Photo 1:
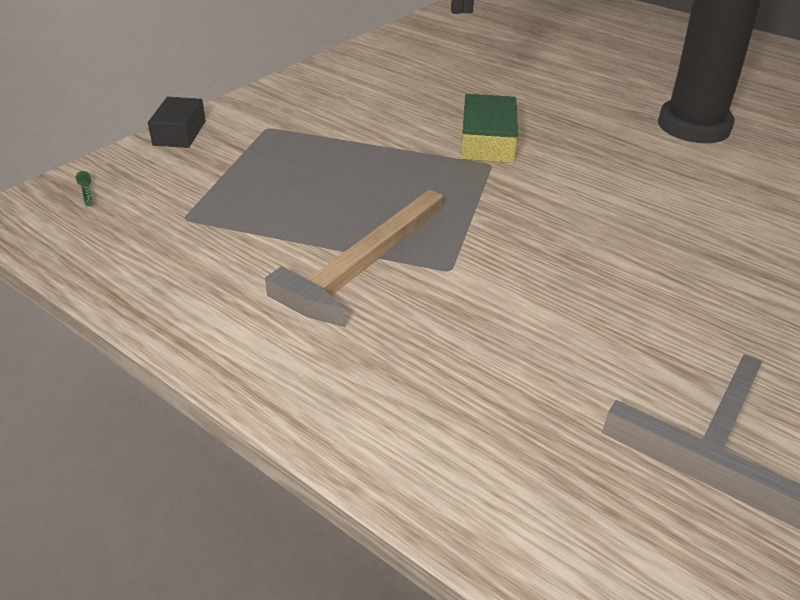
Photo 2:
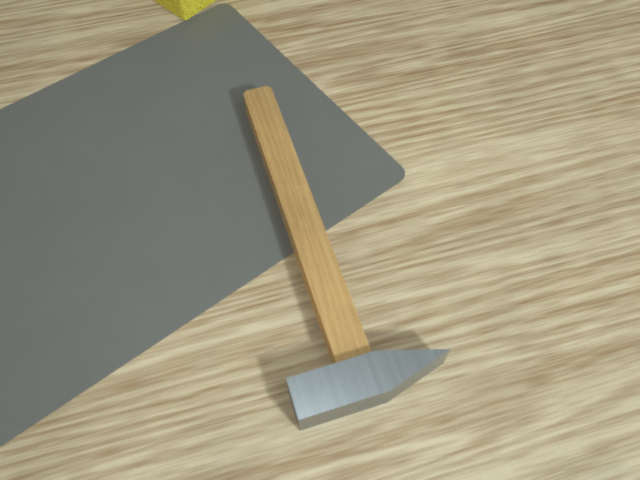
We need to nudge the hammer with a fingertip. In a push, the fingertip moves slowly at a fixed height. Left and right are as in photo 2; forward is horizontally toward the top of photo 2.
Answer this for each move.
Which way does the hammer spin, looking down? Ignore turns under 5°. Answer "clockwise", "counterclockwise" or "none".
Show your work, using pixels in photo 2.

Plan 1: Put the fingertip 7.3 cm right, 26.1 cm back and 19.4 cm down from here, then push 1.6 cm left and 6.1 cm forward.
Center of mass: [347, 358]
Path: [380, 475] to [344, 352]
The line of the push goes through the center of mass.
That leaves almost no lever to turn it.
Answer: none
